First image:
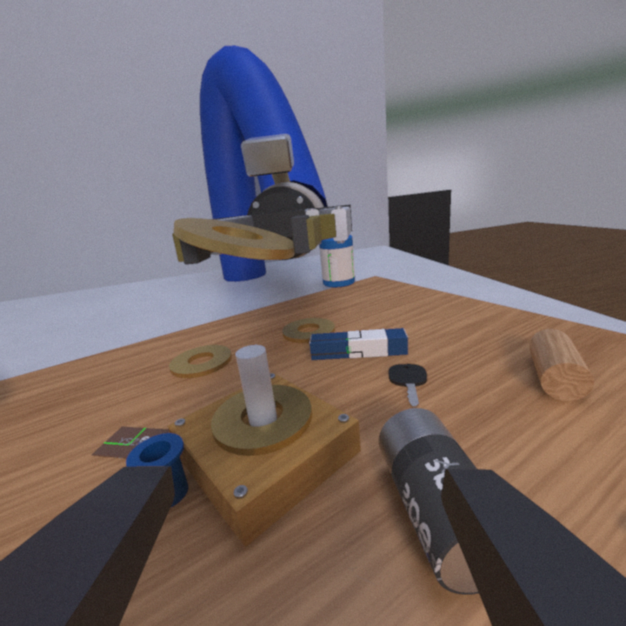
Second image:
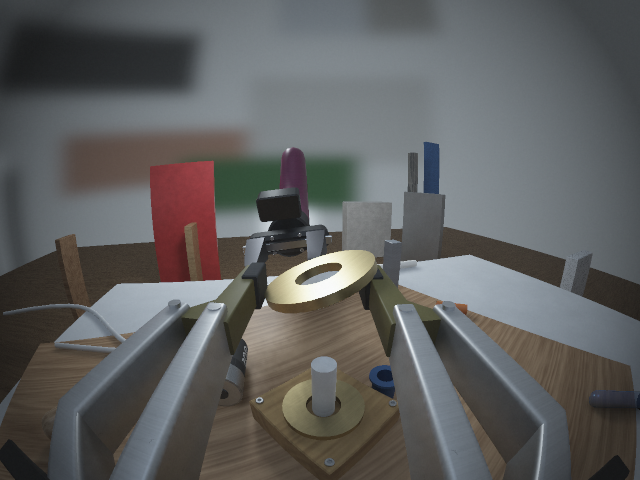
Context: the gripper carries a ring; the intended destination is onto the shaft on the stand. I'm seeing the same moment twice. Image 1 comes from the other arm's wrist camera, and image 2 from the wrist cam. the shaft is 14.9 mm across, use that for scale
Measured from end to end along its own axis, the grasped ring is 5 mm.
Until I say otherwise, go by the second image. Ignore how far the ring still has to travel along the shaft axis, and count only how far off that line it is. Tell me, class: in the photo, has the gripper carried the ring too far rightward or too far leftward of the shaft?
It has carried it too far leftward.
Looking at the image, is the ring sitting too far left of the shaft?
Yes
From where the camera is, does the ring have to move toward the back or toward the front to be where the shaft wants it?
back
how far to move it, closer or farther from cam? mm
farther, 4.5 mm
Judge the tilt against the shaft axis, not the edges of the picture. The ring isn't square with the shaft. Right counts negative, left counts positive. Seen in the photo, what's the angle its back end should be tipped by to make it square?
-19°
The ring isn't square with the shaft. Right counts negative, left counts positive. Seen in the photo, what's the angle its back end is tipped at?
19°
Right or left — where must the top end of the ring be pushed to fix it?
It must be pushed to the right.
